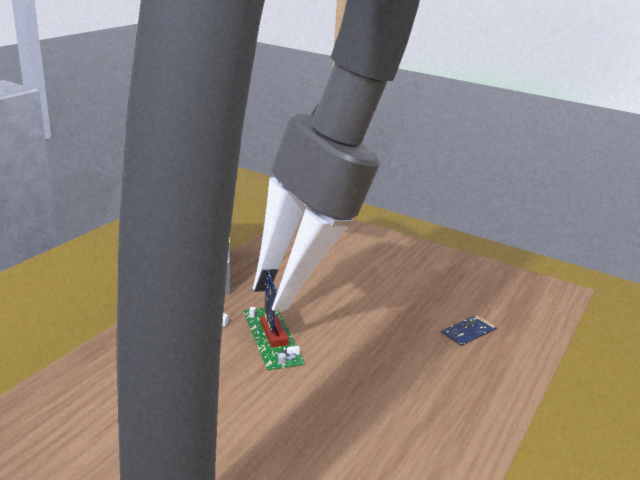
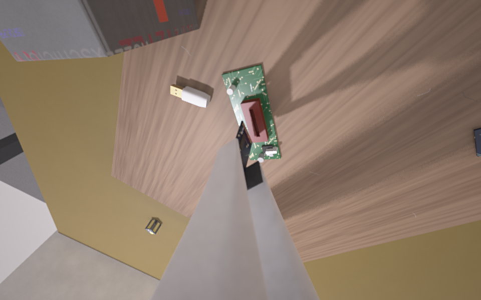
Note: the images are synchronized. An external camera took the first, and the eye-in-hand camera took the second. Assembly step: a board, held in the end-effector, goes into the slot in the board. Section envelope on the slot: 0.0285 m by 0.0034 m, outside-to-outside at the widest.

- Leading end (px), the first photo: (268, 323)
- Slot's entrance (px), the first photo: (274, 327)
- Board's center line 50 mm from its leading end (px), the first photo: (271, 281)
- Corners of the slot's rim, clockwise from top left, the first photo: (268, 319), (272, 318), (280, 335), (276, 336)
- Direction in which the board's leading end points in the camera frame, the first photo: [-0.09, 0.80, 0.59]
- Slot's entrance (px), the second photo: (254, 123)
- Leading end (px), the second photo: (247, 131)
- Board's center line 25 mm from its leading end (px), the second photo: (241, 152)
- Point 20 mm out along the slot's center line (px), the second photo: (250, 136)
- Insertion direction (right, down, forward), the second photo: [0.25, -0.62, 0.74]
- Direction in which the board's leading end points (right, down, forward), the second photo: [0.22, -0.75, 0.63]
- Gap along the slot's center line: 7.5 mm
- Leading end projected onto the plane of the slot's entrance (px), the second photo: (249, 127)
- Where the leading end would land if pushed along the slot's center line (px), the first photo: (268, 330)

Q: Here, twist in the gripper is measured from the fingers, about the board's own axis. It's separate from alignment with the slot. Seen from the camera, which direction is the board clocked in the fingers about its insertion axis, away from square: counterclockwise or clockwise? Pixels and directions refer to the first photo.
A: clockwise

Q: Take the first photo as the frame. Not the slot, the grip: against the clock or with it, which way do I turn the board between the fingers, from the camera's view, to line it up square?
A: against

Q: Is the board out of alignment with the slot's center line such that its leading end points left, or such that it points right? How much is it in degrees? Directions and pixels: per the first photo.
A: Left, 1°

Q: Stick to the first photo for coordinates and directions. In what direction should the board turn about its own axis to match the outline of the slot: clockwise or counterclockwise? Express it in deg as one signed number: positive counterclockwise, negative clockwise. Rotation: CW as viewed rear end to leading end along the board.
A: -1

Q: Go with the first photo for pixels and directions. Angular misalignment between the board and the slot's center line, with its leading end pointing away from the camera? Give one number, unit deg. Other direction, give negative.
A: 10

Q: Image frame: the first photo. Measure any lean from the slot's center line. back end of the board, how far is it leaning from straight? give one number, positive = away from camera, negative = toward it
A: -10°

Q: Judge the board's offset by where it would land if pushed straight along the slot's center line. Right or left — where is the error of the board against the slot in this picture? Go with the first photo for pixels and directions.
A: Left

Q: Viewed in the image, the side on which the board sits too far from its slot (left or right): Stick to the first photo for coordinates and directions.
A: Left

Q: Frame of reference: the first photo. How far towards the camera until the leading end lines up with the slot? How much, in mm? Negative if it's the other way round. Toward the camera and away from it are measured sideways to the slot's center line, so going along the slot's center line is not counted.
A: -4.7

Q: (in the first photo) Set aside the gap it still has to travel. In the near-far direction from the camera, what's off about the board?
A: It's too near the camera.
